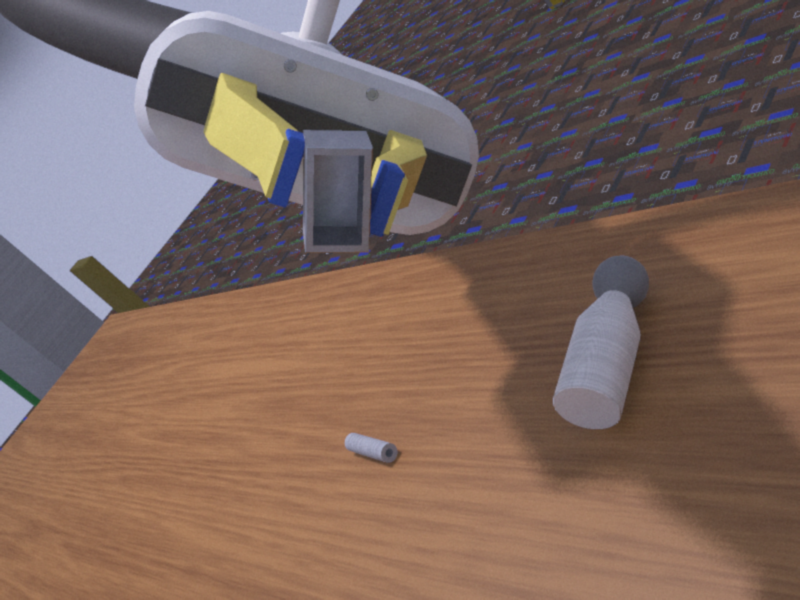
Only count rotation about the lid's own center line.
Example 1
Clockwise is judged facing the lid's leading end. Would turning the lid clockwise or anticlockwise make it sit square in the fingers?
clockwise
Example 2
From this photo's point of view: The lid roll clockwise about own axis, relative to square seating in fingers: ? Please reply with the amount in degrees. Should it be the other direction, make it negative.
-18
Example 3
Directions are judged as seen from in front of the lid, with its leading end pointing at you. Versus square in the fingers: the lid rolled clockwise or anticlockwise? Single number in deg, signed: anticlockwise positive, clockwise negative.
18
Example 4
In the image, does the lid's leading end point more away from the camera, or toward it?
toward
